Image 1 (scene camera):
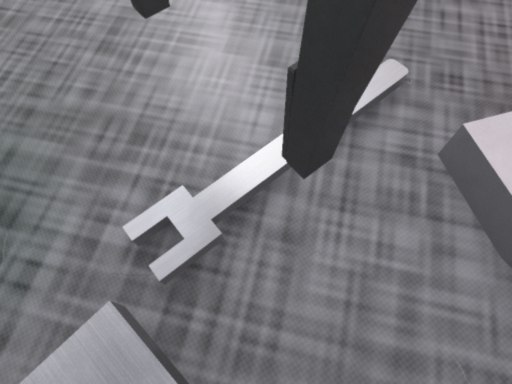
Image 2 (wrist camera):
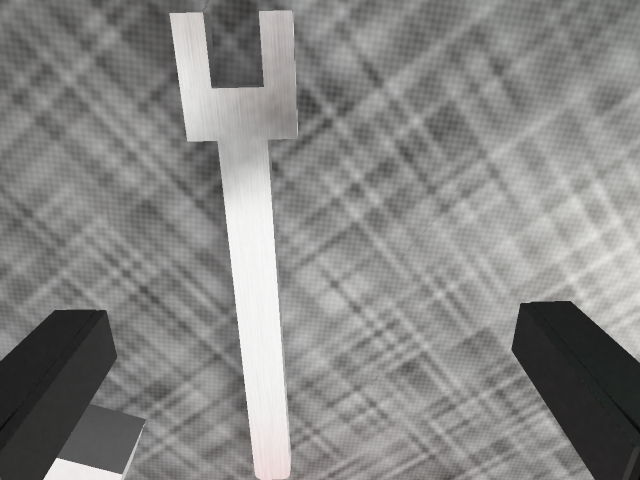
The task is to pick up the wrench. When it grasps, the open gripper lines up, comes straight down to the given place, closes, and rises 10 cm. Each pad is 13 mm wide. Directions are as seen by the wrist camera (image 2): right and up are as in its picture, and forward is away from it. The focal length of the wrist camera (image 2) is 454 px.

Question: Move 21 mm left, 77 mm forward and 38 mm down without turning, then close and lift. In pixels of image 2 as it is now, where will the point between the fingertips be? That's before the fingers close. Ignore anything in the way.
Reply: (264, 384)

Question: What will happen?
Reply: It's held firmly, and lifts cleanly.
